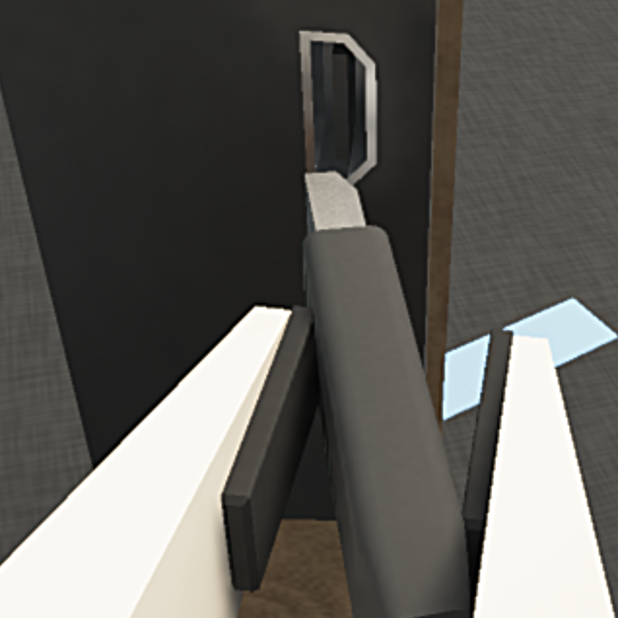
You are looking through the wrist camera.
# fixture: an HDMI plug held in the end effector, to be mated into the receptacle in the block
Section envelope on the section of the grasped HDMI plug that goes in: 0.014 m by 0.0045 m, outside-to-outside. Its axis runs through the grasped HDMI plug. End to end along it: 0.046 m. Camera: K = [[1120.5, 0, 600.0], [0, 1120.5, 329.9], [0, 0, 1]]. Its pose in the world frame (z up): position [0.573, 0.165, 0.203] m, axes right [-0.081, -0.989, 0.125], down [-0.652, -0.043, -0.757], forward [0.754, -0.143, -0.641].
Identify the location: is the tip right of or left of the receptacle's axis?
Right
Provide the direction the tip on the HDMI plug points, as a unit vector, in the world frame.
[0.97, 0.22, 0.04]
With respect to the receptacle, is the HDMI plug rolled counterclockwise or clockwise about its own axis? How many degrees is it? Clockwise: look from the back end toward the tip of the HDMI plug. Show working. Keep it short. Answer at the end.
Across its tip, its midline runs from (307, 234) to (356, 230)
Matched to the receptacle, that would run from (307, 234) to (356, 230)
So it's rolled about 0°
Final answer: 0°
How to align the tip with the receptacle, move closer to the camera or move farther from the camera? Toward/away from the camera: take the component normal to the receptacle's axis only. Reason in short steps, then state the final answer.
Tip at (332, 232), receptacle at (339, 113)
Gap along the axis ≈ 7.5 mm
Pushed straight in, it lands at (340, 187)
Its miss has a component of 73.2 px farther from the camera
Scale that way ≈ 8.84 px/mm
Offset = 73.2 / 8.84 = 8.3 mm
Final answer: Closer
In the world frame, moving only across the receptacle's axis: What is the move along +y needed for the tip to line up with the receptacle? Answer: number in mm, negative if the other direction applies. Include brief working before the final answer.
Move right ≈ -1.2 mm, along [0.00, -0.99, -0.17]
Move farther from the camera ≈ -8.3 mm, along [0.00, 0.17, -0.99]
y: -1.2 × -0.99 + -8.3 × 0.17 = -0.2 mm
Final answer: -0.2
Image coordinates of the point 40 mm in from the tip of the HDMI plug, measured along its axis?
(408, 587)
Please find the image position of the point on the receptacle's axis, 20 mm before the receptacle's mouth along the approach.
(316, 239)
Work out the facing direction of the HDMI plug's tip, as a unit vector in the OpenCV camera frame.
[-0.29, -0.67, 0.68]
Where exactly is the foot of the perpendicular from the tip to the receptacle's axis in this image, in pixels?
(331, 155)
